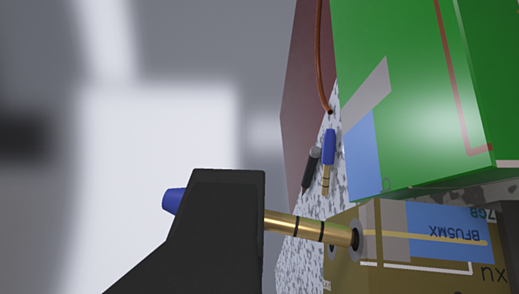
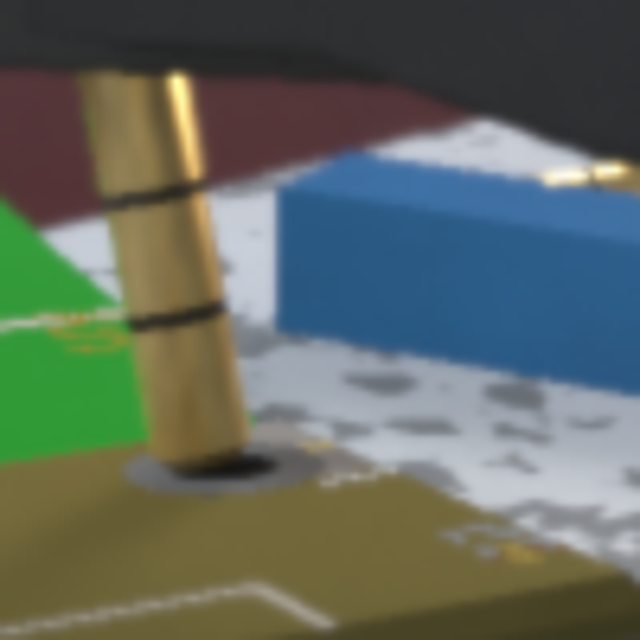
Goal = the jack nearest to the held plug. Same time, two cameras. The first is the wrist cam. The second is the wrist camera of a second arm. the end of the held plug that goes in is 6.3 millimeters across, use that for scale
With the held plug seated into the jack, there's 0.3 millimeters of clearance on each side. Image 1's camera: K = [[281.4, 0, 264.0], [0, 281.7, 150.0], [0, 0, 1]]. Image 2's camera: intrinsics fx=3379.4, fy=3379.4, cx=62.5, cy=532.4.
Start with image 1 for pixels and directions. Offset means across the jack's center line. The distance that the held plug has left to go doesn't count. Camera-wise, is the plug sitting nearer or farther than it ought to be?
farther

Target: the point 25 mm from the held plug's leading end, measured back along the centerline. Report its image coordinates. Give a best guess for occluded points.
(270, 220)

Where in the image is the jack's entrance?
(355, 239)

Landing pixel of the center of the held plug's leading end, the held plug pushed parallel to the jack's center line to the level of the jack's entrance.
(353, 238)

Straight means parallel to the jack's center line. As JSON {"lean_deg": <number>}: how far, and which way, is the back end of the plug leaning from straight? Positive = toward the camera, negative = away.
{"lean_deg": -6}

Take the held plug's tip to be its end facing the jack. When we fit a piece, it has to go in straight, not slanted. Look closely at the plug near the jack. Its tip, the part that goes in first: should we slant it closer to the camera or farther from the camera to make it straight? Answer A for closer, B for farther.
B

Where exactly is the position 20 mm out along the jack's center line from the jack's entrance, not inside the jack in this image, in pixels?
(288, 232)

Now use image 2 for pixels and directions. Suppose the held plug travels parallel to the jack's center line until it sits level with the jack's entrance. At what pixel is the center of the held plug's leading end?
(204, 469)

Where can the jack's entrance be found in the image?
(224, 467)

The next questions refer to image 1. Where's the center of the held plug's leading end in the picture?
(352, 238)

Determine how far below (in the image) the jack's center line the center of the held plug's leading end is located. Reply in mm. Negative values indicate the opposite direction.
0

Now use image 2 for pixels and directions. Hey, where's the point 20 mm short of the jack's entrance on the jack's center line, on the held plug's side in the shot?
(211, 147)

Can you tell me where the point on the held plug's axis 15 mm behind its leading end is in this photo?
(160, 223)

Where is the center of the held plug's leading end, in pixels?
(204, 461)

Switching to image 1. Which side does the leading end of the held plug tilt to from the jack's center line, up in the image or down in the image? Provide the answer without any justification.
down

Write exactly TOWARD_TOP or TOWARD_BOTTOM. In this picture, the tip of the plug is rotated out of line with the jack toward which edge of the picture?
TOWARD_BOTTOM

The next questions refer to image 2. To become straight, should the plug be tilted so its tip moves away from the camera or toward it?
It should be tilted so its tip moves away from the camera.

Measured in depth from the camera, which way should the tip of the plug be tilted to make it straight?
Away from the camera
